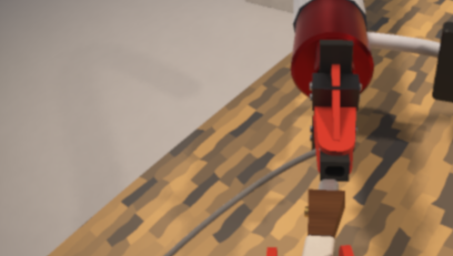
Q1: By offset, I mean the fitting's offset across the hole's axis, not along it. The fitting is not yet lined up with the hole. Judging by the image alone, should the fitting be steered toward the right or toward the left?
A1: Toward the right
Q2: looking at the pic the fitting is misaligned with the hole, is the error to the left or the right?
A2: to the left
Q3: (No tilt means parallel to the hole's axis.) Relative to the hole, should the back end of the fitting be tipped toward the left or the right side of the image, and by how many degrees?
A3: Toward the right side, 6 degrees
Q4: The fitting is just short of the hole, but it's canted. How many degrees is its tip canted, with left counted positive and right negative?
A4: -6°
